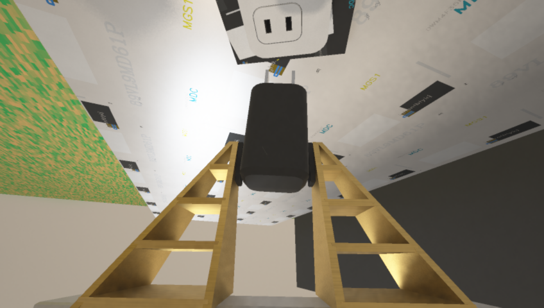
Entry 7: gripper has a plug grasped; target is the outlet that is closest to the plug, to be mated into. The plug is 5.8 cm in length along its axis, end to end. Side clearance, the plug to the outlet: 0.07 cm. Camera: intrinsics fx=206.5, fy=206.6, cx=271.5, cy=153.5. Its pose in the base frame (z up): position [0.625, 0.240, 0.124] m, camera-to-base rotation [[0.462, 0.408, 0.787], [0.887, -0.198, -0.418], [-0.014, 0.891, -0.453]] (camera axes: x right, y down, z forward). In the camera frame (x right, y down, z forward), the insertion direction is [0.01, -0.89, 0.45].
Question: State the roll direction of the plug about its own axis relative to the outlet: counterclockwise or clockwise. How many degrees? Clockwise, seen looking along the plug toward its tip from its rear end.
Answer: Clockwise, 7°
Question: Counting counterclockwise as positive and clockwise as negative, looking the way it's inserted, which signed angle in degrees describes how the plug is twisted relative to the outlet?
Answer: -7°
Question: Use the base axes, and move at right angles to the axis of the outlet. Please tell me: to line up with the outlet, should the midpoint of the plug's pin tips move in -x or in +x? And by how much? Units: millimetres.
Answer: +x, 2 mm
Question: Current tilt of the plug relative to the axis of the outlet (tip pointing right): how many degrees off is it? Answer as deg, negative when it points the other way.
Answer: 3
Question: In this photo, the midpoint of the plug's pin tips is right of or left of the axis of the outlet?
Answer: Right
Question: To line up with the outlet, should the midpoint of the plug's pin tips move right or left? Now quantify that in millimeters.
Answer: Left, 1 mm
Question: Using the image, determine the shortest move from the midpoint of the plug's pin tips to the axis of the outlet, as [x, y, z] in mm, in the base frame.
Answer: [1.5, -1.8, 0.0]
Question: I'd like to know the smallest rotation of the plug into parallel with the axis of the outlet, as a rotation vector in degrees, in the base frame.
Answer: [-2, 2, 0]
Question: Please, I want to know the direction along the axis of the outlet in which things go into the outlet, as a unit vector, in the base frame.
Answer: [0.00, 0.00, -1.00]
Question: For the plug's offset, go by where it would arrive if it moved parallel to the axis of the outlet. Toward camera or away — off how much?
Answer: 2 mm toward the camera.
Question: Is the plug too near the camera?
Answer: Yes
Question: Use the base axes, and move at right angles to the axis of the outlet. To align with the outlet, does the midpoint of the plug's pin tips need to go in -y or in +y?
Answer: -y
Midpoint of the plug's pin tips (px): (280, 74)
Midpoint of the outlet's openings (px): (278, 25)
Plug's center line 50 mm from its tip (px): (274, 166)
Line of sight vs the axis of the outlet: 31°
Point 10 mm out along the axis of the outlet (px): (278, 35)
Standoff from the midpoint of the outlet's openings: 44 mm
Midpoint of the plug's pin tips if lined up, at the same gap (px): (278, 78)
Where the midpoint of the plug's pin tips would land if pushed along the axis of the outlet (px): (279, 21)
